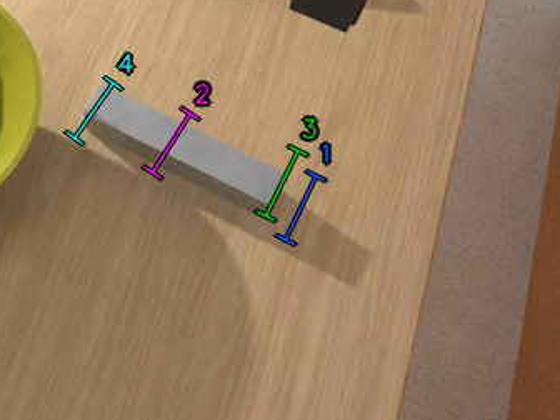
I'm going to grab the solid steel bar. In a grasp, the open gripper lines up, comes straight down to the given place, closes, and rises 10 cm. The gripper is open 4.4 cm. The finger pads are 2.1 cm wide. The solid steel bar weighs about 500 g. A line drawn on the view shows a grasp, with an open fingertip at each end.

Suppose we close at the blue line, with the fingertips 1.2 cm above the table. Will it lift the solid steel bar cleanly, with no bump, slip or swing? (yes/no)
no
